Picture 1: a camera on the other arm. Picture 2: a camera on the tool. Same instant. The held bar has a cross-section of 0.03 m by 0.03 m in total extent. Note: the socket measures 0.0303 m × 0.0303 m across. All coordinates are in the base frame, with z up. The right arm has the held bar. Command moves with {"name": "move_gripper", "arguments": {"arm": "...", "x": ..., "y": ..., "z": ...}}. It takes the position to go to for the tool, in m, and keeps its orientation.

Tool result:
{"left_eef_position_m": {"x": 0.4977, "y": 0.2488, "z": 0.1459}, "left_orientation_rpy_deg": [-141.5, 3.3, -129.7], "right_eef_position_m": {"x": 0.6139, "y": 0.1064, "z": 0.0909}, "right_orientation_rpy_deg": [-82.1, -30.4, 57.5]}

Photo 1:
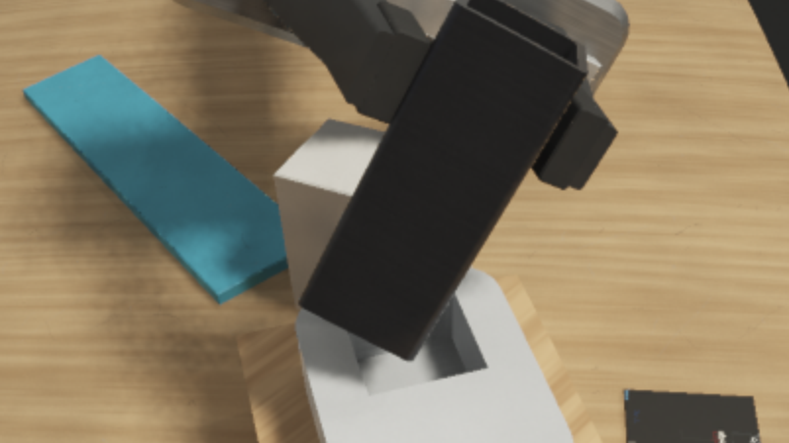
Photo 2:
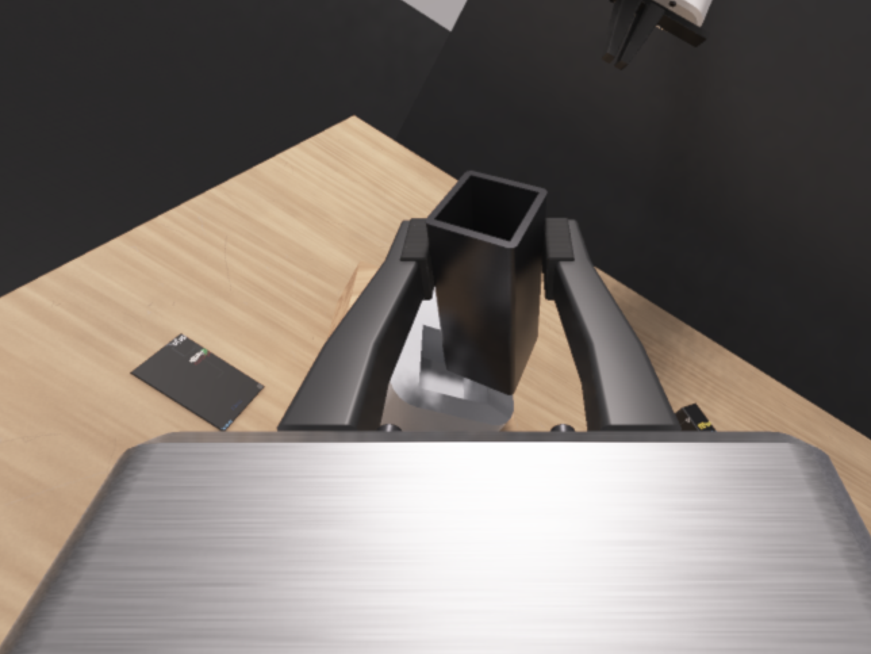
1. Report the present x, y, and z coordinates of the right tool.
{"x": 0.6139, "y": 0.1064, "z": 0.0909}

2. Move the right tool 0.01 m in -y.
{"name": "move_gripper", "arguments": {"arm": "right", "x": 0.6139, "y": 0.0964, "z": 0.0909}}
